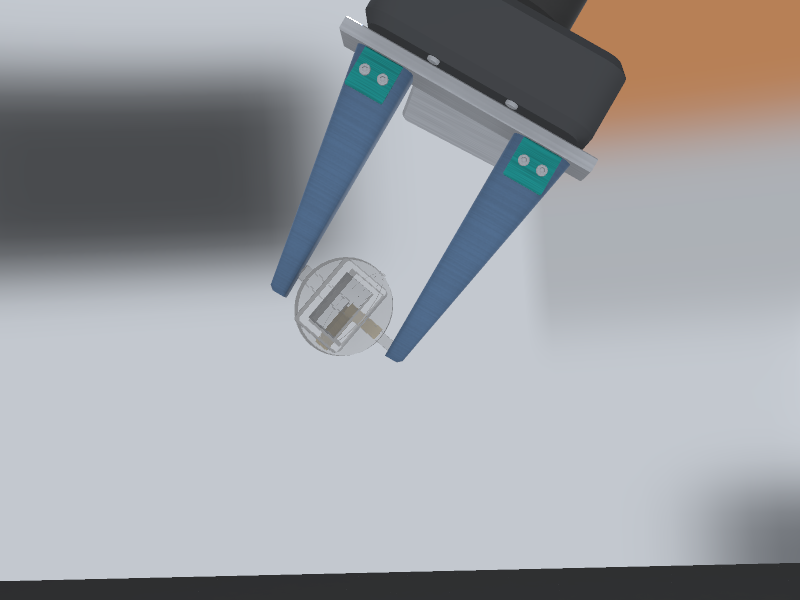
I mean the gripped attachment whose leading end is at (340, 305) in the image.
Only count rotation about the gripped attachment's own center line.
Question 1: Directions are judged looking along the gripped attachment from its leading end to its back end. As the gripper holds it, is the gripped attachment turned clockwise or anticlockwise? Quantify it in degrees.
Clockwise, 10 degrees
